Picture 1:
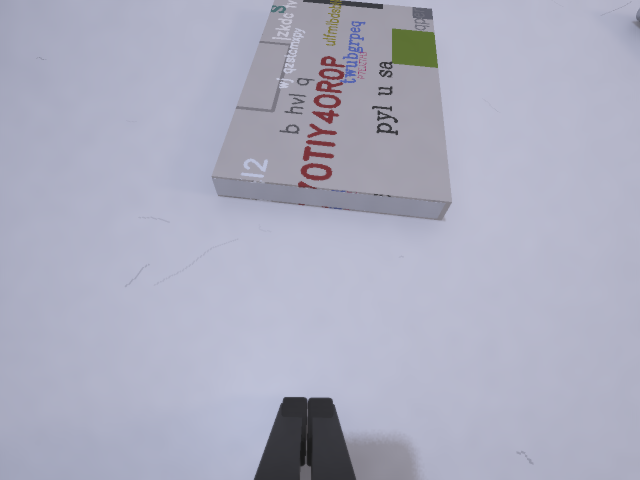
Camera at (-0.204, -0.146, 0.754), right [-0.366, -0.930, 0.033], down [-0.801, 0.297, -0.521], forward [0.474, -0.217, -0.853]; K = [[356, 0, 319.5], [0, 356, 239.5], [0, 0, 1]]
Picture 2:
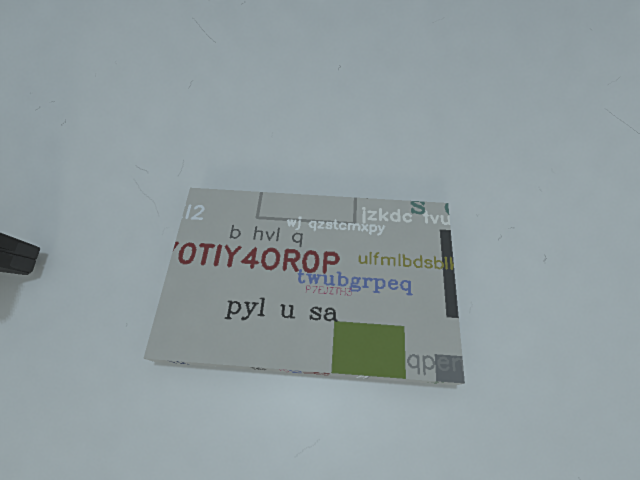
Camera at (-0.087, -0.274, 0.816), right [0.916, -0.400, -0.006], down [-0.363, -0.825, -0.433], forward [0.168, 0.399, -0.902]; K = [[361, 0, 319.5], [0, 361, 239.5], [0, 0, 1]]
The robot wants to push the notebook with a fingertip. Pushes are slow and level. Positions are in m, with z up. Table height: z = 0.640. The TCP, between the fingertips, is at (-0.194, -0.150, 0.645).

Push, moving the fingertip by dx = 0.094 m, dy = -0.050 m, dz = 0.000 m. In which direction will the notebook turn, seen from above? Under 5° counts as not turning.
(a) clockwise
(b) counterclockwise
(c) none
c
